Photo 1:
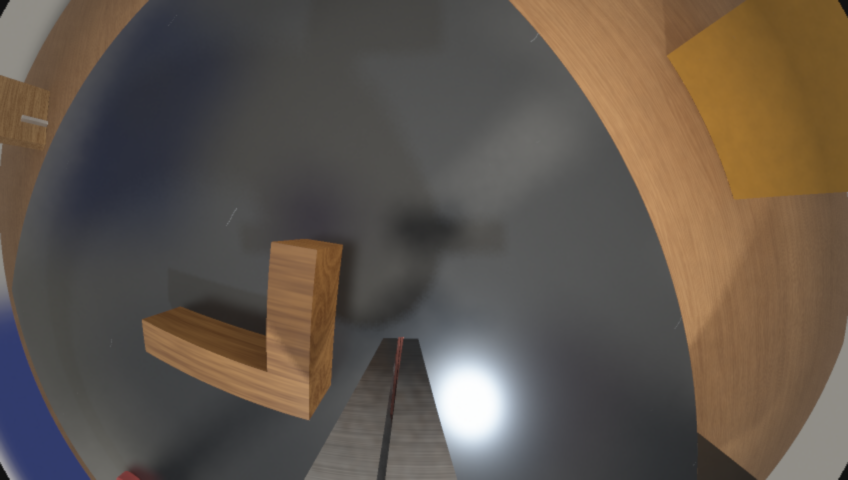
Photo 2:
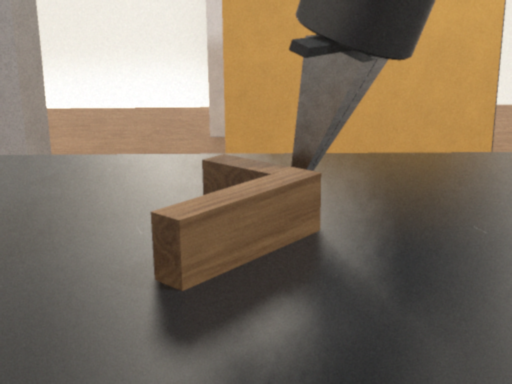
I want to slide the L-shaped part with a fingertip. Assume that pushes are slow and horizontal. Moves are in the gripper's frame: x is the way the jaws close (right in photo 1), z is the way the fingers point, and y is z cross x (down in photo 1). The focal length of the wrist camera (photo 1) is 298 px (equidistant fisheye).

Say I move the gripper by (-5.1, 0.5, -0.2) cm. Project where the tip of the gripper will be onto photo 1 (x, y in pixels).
(283, 348)

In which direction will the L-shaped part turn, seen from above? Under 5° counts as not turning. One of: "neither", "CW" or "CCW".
neither

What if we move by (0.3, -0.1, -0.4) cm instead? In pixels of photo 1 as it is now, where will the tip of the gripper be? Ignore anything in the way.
(408, 349)

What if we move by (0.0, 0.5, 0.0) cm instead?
(402, 353)

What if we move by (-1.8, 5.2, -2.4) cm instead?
(365, 454)

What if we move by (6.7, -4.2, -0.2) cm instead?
(593, 247)
